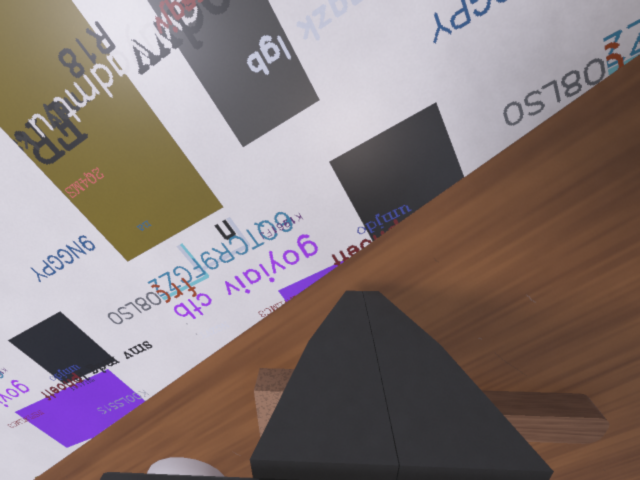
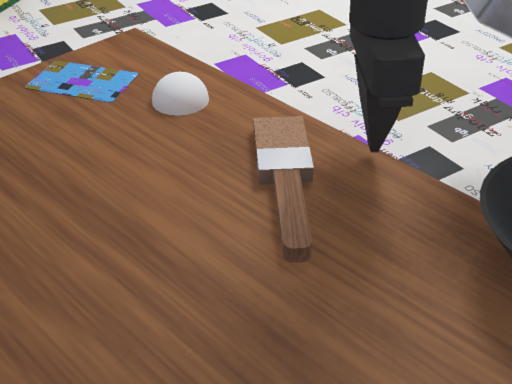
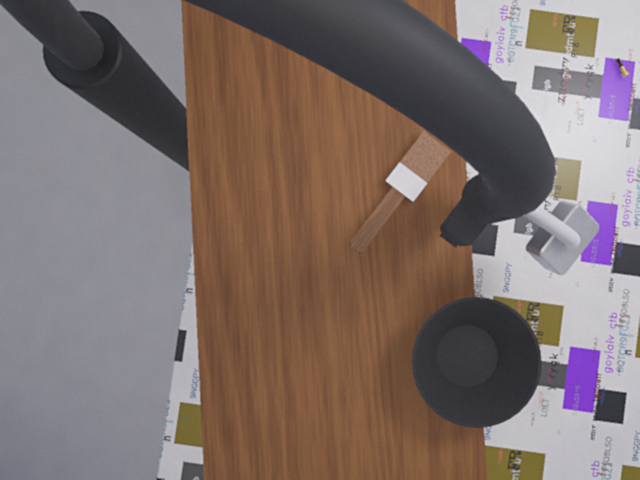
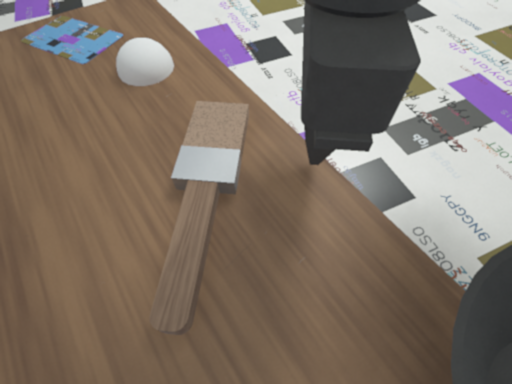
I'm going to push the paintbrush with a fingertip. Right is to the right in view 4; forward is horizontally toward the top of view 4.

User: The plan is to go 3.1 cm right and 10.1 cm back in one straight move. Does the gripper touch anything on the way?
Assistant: Yes.
